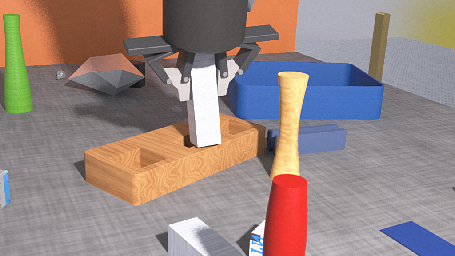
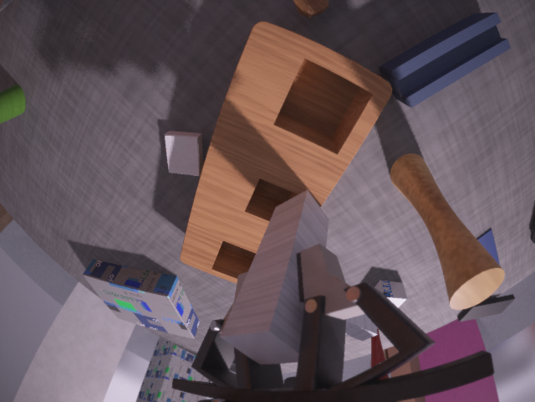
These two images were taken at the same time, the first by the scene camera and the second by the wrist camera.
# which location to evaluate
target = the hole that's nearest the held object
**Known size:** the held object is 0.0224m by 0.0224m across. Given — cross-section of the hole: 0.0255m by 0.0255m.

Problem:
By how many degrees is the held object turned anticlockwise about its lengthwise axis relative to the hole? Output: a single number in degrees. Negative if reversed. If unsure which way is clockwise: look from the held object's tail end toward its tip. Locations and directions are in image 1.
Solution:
-28.1

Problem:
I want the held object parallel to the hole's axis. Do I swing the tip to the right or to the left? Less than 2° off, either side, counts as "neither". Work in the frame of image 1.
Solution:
left

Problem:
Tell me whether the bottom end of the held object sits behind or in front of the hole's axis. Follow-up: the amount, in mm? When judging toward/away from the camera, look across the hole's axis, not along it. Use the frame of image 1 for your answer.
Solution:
9.3 mm in front

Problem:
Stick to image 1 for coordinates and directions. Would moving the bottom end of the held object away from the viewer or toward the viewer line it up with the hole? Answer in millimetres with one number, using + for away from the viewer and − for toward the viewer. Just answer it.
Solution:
9.3

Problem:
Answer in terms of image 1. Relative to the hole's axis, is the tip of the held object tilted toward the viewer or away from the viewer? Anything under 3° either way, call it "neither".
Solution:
toward

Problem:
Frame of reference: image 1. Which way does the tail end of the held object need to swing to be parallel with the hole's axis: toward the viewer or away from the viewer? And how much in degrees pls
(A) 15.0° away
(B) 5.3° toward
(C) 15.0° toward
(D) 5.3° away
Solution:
B

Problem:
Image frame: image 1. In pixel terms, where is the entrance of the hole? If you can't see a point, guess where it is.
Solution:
[188, 141]

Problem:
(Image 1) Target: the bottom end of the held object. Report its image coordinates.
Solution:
[205, 142]

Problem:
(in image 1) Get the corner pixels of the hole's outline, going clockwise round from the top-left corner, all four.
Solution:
[169, 140], [188, 134], [208, 141], [189, 147]

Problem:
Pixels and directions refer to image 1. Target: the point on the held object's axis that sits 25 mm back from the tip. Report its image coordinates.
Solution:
[203, 116]

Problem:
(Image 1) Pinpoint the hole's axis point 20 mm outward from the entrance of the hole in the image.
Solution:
[189, 120]

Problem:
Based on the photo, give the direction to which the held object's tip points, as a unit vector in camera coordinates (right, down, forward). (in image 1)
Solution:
[0.07, 0.97, 0.24]

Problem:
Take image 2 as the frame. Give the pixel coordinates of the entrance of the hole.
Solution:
[272, 204]

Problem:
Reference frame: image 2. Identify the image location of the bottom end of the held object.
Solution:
[302, 213]

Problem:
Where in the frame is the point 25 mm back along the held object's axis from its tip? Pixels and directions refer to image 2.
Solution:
[295, 240]

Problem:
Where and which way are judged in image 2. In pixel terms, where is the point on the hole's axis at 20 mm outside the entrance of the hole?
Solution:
[268, 226]

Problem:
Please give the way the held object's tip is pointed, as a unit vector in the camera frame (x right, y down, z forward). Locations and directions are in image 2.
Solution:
[0.25, -0.51, 0.82]

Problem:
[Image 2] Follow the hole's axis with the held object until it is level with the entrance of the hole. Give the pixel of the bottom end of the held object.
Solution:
[302, 210]

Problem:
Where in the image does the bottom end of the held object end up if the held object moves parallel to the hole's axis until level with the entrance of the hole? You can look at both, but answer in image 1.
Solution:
[205, 144]
